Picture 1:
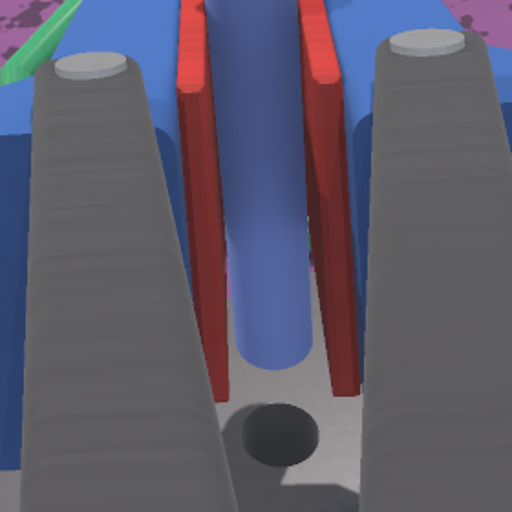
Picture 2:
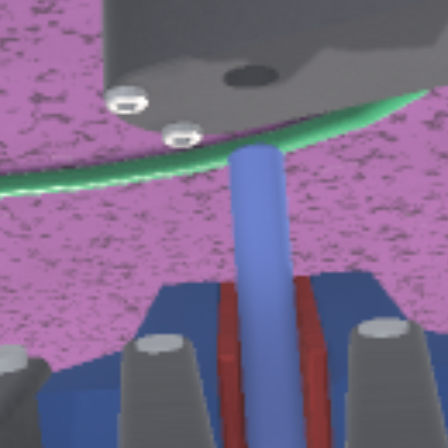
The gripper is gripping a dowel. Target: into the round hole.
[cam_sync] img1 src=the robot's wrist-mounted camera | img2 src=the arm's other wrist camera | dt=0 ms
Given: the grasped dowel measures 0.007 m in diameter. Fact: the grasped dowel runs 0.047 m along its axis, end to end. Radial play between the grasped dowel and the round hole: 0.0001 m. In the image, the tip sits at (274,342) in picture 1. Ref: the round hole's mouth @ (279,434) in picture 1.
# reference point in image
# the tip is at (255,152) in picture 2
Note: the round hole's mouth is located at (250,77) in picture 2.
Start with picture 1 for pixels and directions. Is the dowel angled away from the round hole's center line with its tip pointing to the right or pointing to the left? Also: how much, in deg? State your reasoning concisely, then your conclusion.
Tip at (274,342)
30 mm back along its center line: (258,108)
If it were straight, that would be at (265,102)
The difference has a component of 7.4 px to the left
At about 12.58 px/mm, that's 7.4 / 12.58 = 0.6 mm
Its tail end leans asin(0.6 / 30) = 1° that way, so its tip points to the right
Answer: right, 1°
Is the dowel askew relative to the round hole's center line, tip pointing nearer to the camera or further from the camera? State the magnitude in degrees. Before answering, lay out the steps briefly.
If it were straight, the dowel would be seen about 39° from end-on
It's seen about 38° from end-on
Its tail end leans 39 - 38 = 1° nearer to the camera, so its tip points further from the camera
Answer: further, 1°
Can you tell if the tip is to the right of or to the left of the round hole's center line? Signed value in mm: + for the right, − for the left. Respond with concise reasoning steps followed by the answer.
Tip at (274,342), round hole at (279,434)
Gap along the axis ≈ 8.5 mm
Pushed straight in, it lands at (276,401)
Its miss has a component of 2.3 px to the left
Scale that way ≈ 10.92 px/mm
Offset = 2.3 / 10.92 = 0.2 mm
Answer: -0.2
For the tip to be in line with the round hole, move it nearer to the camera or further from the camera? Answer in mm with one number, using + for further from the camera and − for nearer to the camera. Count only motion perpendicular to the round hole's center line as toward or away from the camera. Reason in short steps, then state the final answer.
Picture 1: tip at (274,342), round hole at (279,434)
Picture 2: tip at (255,152), round hole at (250,77)
Let g be the gap along the axis, d the offset away from picture 1's camera, and s the offset to the right in picture 1
s ≈ -0.2 mm
In picture 1 it looks 8.1 mm out along the axis: 0.6 g + 0.8 d = 8.1
In picture 2 it looks 9.3 mm out along the axis: 0.92 g + 0.38 d - 0.01 s = 9.3
Solving: g = 8.6 mm, d = 3.7 mm
Answer: -3.7
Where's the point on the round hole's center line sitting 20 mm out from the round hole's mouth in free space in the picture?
(274,290)
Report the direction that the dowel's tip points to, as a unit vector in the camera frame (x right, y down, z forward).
[0.13, 0.74, 0.66]
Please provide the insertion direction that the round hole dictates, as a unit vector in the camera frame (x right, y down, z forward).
[0.11, 0.75, 0.65]
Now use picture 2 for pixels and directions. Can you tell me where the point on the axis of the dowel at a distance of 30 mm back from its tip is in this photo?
(272,386)
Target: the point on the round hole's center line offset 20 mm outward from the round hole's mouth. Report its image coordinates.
(258,231)
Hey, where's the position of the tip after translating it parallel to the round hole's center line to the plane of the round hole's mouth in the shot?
(252,88)
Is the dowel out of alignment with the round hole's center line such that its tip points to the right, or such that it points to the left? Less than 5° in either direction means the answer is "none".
none
